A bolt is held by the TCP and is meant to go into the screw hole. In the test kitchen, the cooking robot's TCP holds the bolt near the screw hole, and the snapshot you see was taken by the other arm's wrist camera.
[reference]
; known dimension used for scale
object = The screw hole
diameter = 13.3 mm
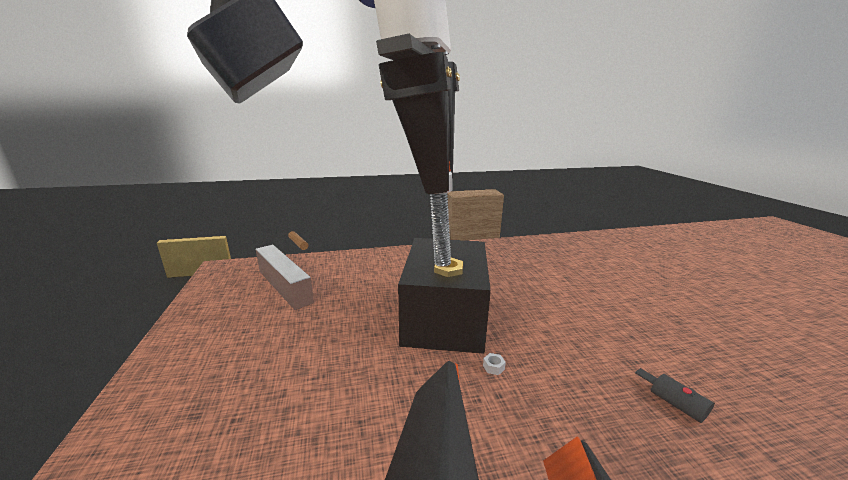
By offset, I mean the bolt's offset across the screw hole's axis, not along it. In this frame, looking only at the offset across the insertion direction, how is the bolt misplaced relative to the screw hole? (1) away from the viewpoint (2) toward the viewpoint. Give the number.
2
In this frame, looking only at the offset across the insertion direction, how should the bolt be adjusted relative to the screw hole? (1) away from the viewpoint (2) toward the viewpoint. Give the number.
1
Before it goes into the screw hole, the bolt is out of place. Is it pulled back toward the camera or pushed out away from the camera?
Pulled back
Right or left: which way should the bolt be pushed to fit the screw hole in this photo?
It should be pushed to the right.
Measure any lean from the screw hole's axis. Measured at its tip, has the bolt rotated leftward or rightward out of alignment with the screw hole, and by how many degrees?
Rightward, 5°
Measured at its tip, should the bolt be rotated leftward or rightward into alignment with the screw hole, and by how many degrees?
Leftward, 5°
